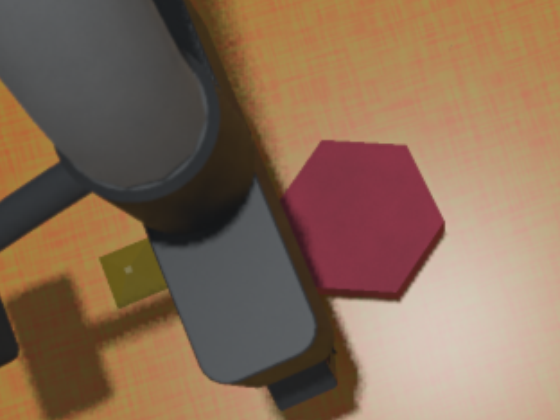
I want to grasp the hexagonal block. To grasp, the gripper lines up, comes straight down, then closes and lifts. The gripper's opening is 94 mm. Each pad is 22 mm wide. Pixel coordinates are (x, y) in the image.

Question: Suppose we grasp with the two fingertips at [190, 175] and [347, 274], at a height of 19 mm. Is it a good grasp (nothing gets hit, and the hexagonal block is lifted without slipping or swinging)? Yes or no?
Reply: No
